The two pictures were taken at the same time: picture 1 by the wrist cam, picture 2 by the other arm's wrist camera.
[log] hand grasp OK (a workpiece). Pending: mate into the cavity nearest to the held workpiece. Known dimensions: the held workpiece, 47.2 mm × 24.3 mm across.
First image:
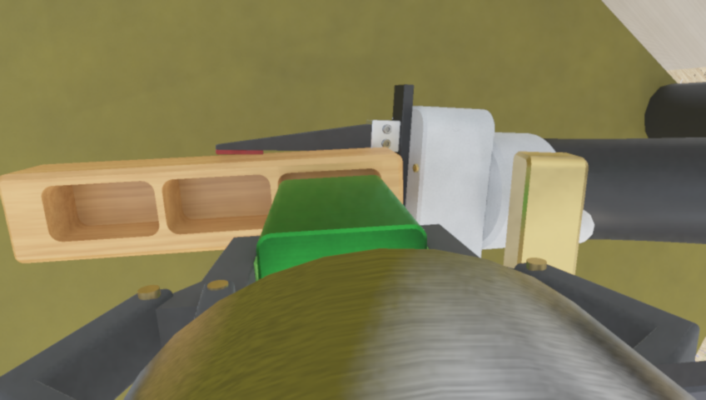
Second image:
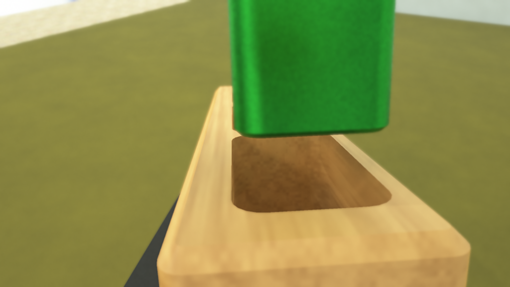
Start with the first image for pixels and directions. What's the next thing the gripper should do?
It's lined up and straight, so guide it straight in.
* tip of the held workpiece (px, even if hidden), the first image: (332, 203)
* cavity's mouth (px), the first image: (330, 197)
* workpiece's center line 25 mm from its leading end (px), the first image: (334, 218)
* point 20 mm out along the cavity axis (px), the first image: (332, 208)
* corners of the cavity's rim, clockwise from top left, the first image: (276, 173), (381, 167), (382, 221), (280, 227)
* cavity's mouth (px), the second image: (293, 160)
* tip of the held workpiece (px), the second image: (292, 109)
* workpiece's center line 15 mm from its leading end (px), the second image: (291, 34)
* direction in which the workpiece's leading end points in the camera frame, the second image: [0.03, 0.97, 0.25]
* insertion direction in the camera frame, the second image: [0.03, 0.97, 0.25]
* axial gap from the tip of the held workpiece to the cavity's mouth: 11.0 mm
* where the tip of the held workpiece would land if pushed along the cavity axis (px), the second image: (293, 160)
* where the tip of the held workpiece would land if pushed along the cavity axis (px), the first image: (330, 197)
